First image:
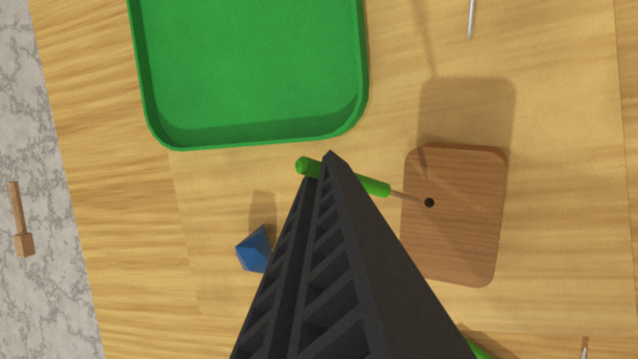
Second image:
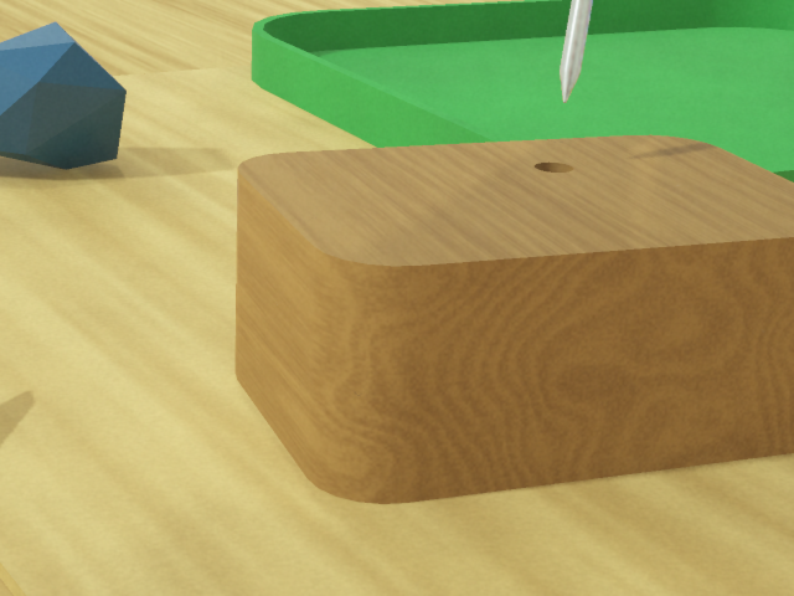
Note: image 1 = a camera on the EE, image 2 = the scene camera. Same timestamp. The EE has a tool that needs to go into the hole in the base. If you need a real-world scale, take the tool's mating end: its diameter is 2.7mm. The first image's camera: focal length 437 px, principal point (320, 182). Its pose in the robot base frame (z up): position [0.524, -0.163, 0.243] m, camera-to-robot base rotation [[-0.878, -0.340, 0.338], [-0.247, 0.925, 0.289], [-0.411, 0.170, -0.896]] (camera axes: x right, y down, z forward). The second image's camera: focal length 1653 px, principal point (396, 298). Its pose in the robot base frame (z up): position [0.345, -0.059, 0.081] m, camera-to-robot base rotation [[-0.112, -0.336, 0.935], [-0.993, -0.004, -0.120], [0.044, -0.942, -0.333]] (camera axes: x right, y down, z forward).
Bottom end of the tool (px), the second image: (564, 102)

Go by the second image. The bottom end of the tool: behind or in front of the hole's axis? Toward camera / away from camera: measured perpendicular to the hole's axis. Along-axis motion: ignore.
Behind

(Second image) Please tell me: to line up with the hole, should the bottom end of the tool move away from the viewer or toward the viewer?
Toward

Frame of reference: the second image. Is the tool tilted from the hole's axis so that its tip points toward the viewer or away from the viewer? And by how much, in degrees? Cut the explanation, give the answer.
Toward, 31°

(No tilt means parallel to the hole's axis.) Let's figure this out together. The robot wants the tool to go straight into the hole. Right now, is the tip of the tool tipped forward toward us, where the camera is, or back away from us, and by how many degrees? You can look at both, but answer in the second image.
Forward toward us, 31 degrees.
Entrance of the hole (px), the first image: (429, 202)
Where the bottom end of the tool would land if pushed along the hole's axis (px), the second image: (559, 162)
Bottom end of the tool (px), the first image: (422, 201)
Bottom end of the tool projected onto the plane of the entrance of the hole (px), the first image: (425, 198)

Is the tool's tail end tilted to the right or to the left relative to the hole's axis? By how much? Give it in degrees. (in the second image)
Right, 5°

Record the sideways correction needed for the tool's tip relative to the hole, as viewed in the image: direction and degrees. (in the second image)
Right, 5°
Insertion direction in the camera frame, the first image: [0.41, -0.17, 0.90]
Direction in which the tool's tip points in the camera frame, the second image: [-0.18, 0.96, -0.19]
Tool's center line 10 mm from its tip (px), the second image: (577, 29)
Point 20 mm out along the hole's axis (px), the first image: (421, 211)
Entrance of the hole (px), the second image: (554, 167)

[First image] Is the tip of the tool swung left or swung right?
It's swung right.

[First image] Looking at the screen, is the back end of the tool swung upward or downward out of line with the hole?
upward

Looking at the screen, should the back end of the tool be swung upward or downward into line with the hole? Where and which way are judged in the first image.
downward
